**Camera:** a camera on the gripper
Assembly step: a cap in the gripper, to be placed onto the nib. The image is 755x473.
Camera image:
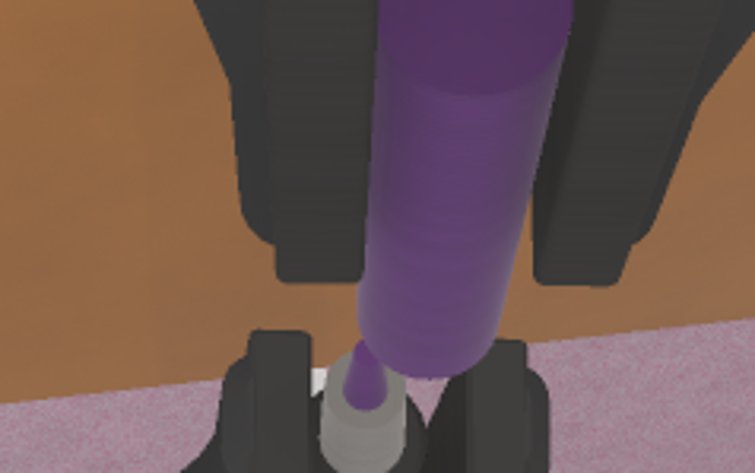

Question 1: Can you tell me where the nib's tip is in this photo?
(368, 352)
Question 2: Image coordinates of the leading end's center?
(428, 312)
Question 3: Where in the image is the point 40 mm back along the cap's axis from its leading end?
(468, 30)
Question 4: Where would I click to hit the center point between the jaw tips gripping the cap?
(447, 172)
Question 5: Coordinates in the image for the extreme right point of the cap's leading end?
(499, 320)
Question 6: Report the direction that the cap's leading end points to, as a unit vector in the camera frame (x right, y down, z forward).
[-0.03, 0.15, 0.99]
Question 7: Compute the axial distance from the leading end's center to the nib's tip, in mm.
10 mm
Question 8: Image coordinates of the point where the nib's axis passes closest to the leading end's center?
(371, 305)
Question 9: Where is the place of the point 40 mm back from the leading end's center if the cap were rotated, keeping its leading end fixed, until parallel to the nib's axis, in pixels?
(468, 30)
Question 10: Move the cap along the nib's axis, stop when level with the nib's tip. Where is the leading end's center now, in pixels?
(421, 358)
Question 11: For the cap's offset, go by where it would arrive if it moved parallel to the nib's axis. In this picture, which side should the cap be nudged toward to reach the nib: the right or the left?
It should be nudged toward the left.
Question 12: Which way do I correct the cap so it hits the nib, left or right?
left
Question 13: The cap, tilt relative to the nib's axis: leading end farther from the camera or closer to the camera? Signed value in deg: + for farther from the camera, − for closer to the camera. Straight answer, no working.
0
